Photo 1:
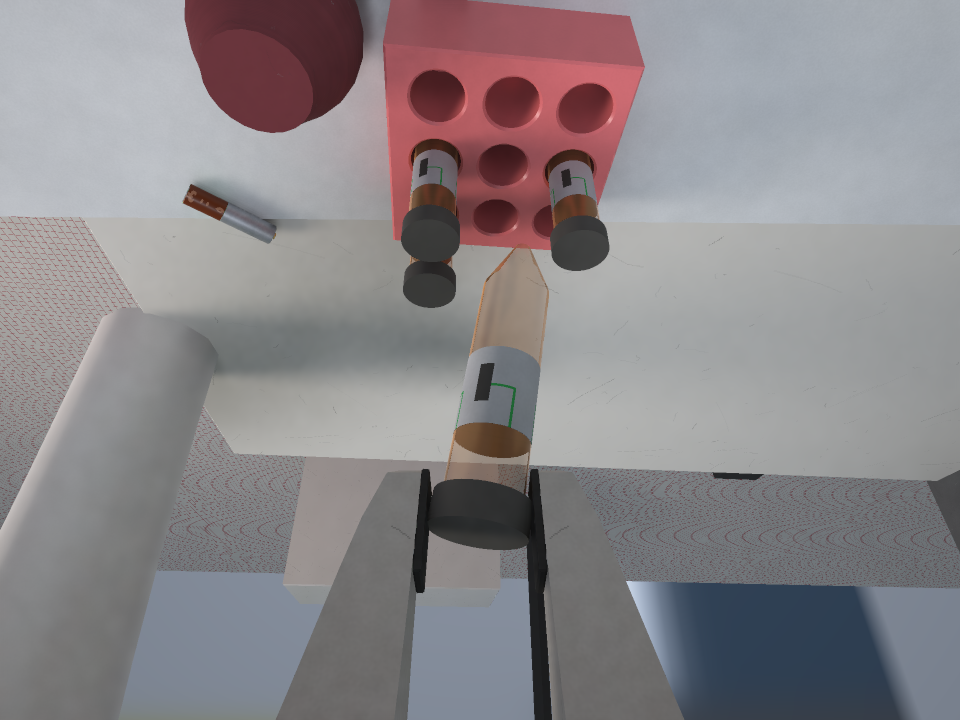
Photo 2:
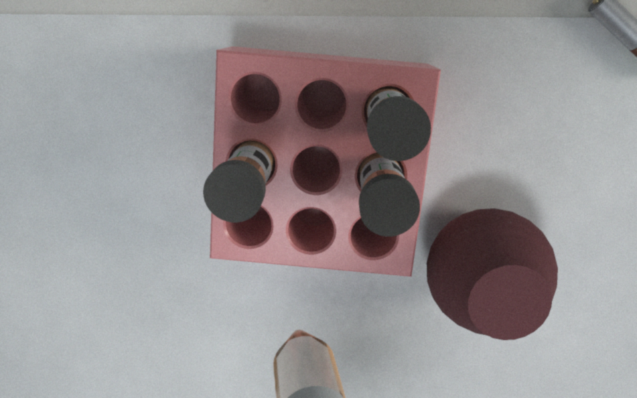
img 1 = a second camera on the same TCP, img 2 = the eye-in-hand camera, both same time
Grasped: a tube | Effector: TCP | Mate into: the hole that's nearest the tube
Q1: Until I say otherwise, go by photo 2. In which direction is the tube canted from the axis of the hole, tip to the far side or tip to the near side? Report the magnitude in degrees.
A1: Far side, 2°
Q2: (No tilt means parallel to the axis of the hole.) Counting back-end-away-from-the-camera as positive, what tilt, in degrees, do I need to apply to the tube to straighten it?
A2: 2 degrees
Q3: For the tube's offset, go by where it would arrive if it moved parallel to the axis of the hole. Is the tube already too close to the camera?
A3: No
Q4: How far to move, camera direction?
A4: 5.8 mm toward the camera.
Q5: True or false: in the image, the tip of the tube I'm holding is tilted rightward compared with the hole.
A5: False
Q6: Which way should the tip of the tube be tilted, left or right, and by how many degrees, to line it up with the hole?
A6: Right, 9 degrees
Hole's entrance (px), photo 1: (512, 104)
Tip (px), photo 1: (522, 249)
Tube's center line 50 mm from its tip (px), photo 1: (497, 405)
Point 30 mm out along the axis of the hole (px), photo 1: (515, 157)
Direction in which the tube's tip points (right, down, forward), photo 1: [0.16, -0.83, 0.54]
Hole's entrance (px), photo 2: (310, 231)
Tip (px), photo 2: (299, 335)
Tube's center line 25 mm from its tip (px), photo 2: (307, 383)
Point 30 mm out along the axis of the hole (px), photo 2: (307, 257)
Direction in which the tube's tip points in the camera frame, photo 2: [-0.12, -0.28, 0.95]
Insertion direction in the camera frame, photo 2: [0.03, -0.29, 0.96]
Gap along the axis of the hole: 78.1 mm
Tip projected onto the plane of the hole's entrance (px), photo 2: (310, 243)
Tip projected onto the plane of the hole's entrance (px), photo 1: (513, 89)
